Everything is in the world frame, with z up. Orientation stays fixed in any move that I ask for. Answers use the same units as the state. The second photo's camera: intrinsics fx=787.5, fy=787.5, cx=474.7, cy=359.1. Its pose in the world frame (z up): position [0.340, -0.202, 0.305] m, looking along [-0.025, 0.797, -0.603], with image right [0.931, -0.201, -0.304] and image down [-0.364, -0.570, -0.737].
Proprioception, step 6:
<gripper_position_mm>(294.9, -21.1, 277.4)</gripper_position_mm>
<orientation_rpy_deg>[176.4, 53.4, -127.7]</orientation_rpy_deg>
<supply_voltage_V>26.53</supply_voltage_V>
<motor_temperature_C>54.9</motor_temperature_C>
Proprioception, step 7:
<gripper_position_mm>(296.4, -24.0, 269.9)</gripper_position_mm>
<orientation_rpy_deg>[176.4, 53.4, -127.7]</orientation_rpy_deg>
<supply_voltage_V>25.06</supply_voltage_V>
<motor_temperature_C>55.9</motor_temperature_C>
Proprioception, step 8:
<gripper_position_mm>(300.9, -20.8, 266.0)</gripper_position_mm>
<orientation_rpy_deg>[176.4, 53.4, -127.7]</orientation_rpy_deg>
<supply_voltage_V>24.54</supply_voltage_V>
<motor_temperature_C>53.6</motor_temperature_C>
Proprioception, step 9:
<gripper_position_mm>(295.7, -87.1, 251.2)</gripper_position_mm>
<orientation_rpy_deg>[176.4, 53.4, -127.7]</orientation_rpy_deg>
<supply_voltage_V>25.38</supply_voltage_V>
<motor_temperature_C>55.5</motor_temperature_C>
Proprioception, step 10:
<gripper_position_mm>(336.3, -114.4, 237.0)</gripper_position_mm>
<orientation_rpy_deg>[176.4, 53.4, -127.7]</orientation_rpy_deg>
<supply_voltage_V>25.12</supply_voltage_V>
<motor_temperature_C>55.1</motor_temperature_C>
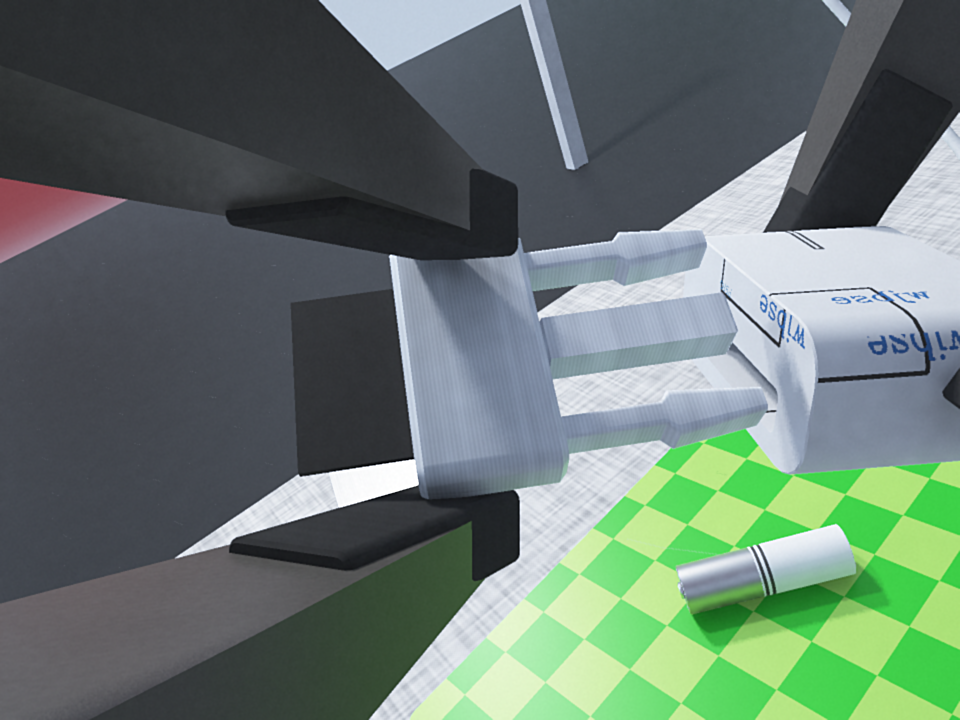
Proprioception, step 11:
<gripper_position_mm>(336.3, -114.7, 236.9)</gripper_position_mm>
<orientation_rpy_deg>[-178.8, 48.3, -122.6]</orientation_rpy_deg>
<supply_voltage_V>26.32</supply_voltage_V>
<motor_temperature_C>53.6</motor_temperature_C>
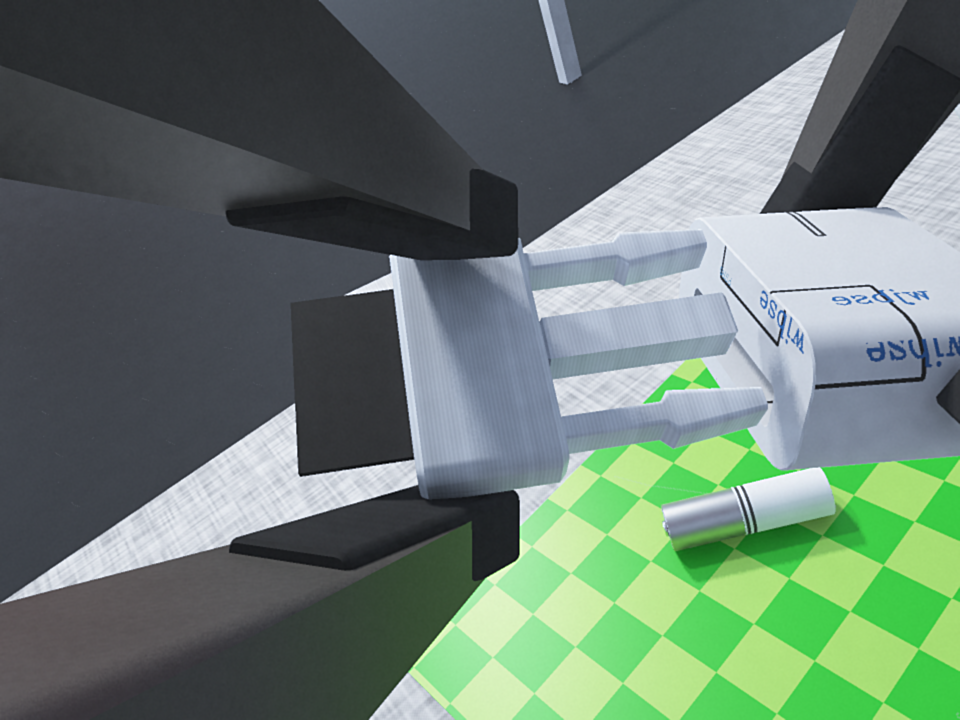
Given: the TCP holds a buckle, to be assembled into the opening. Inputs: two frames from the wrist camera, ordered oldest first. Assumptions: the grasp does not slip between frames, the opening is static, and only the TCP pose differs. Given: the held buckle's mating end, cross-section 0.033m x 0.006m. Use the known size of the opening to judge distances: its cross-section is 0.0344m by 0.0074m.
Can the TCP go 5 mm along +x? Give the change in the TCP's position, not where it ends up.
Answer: (5.0, 0.0, 0.0)
